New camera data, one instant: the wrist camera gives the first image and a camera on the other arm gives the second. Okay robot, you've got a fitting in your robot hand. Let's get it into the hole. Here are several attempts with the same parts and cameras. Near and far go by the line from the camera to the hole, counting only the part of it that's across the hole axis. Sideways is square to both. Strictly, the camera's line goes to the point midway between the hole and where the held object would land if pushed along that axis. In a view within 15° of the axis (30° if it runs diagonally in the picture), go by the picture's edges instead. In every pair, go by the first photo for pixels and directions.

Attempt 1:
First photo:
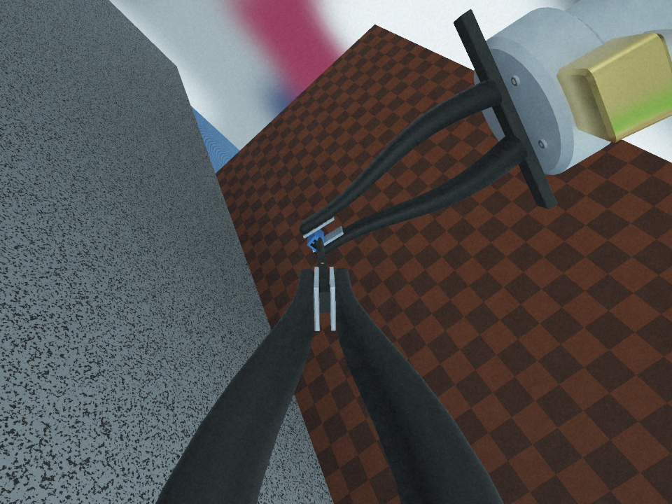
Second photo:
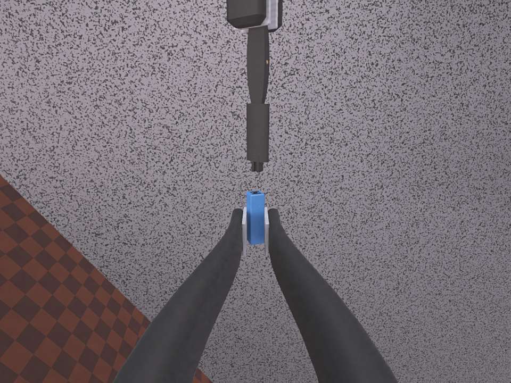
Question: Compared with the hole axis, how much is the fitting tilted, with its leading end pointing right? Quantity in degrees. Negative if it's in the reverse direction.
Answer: -1.6
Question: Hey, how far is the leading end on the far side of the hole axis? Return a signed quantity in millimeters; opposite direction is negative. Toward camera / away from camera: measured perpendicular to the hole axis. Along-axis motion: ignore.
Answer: -2.6
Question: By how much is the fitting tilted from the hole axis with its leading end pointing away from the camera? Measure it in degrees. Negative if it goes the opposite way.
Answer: 1.4
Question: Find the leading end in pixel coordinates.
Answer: (319, 245)

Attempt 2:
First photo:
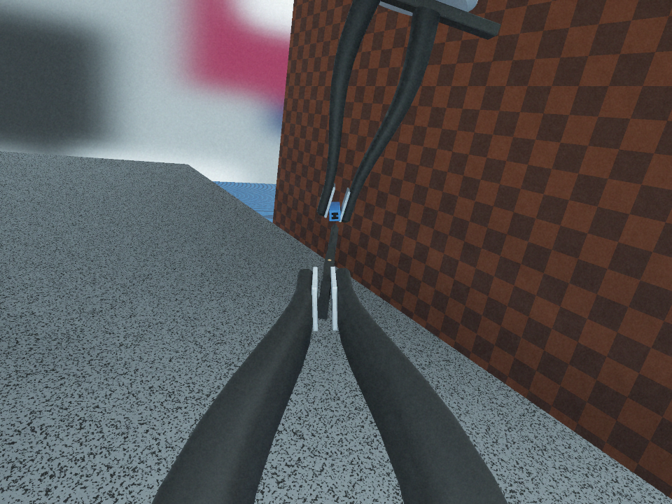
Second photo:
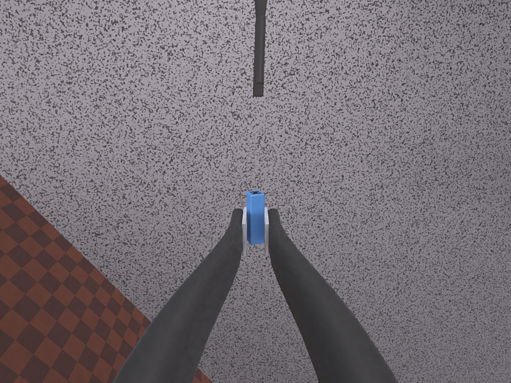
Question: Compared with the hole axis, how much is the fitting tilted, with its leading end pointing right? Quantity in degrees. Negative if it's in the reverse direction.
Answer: 3.3
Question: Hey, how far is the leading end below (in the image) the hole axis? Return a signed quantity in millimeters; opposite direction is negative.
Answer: -2.9
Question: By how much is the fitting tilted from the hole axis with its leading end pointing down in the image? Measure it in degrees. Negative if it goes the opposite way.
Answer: -4.5
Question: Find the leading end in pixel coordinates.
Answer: (334, 230)

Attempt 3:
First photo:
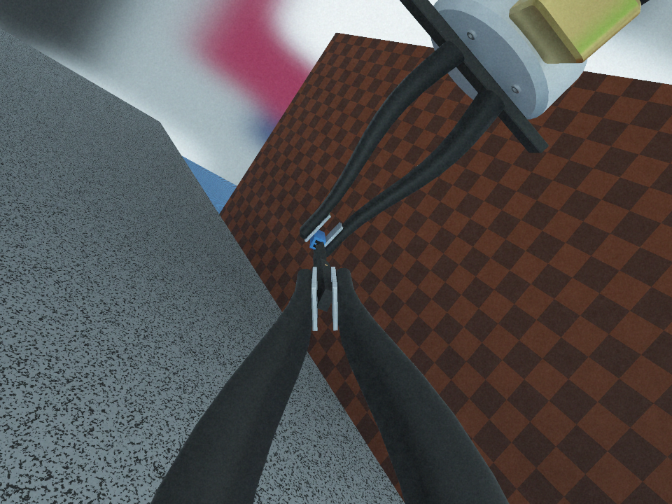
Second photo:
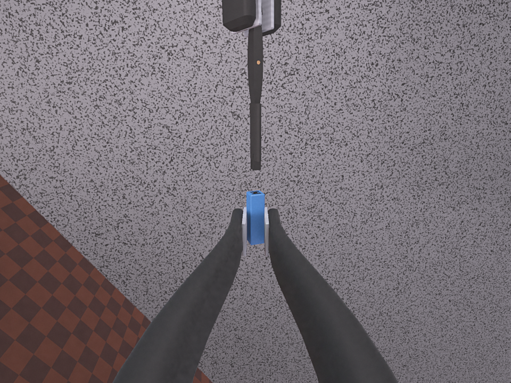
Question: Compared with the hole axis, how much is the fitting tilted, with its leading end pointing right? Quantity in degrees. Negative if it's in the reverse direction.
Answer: -1.4
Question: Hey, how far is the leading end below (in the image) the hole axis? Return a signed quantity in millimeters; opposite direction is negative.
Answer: -0.2
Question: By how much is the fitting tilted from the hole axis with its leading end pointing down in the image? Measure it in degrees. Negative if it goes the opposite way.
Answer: 1.1
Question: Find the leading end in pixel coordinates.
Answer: (318, 249)

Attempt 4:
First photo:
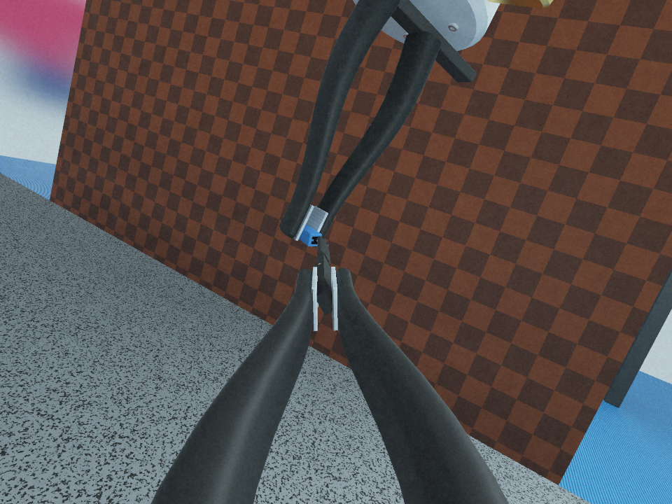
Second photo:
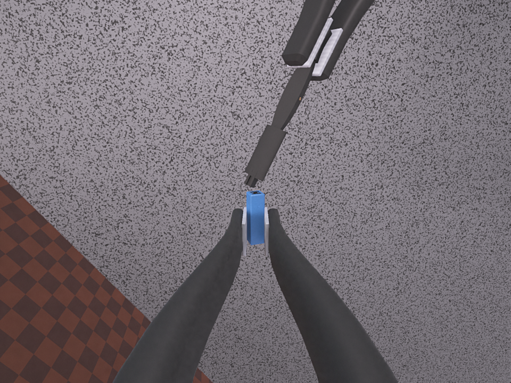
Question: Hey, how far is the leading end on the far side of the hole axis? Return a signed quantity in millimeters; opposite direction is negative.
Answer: 2.6
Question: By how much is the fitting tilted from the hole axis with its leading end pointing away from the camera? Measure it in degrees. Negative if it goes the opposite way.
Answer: 24.3
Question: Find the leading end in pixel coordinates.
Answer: (323, 242)
